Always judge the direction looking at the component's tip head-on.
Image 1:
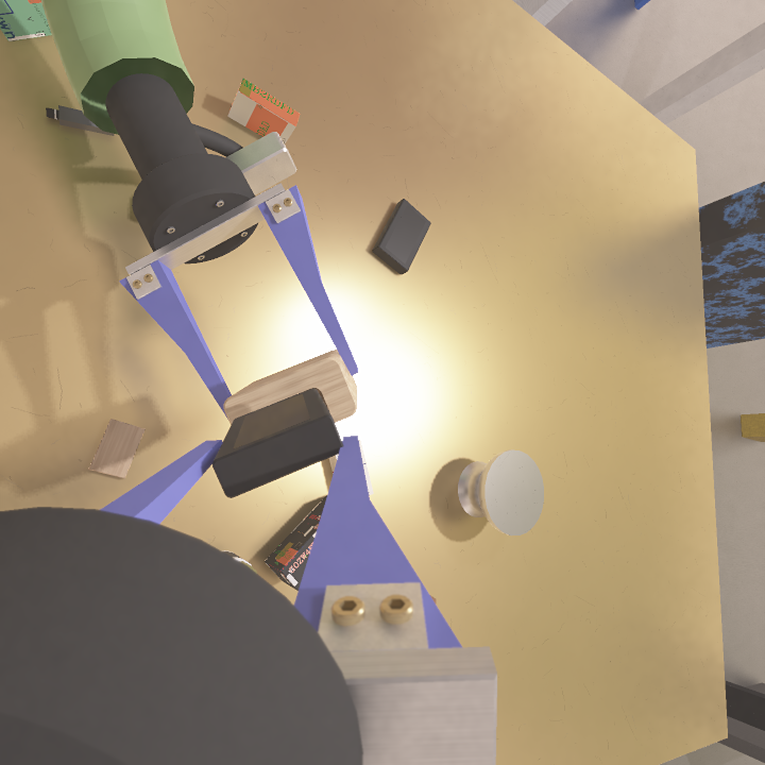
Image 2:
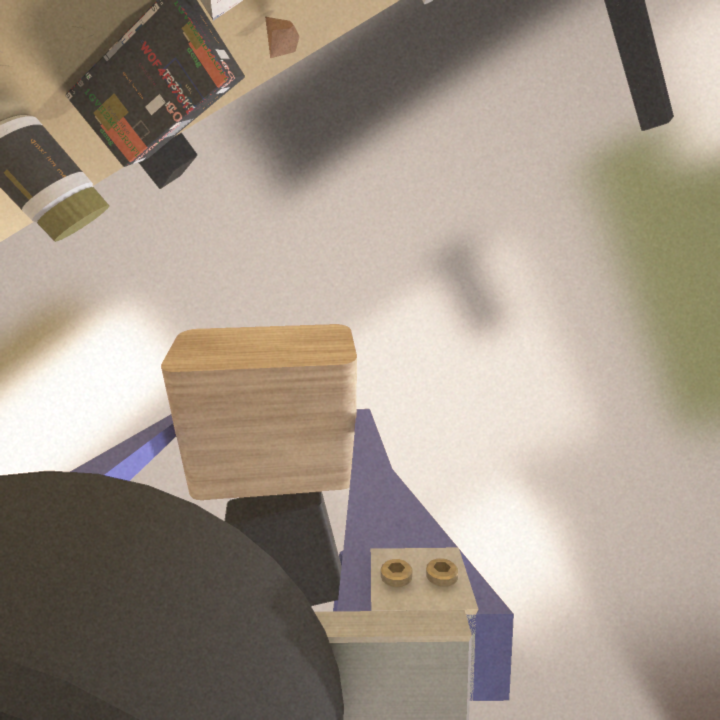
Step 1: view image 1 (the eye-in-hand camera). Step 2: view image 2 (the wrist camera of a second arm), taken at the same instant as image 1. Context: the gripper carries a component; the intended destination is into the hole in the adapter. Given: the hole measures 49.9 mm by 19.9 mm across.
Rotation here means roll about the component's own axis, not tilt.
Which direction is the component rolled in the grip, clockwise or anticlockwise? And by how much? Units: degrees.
clockwise, 18°

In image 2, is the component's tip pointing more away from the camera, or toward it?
toward
